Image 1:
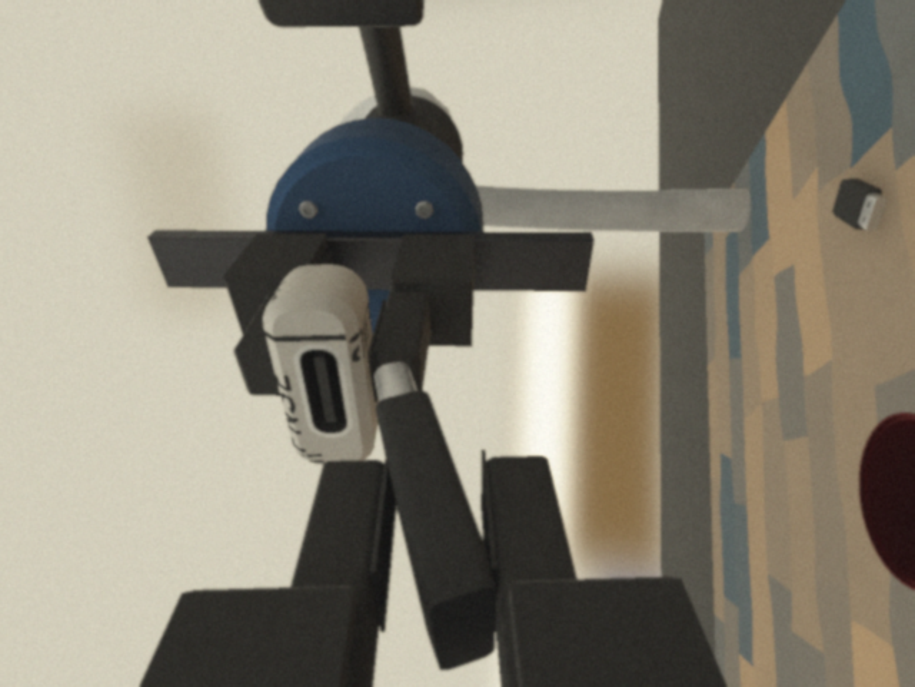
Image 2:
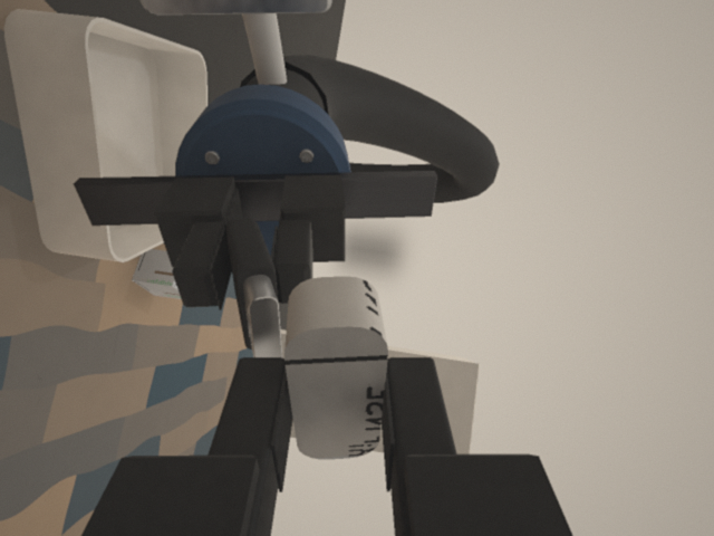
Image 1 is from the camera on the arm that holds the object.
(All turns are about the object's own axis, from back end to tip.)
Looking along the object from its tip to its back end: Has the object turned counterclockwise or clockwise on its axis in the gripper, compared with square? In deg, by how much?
clockwise, 2°

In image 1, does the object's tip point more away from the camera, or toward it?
away
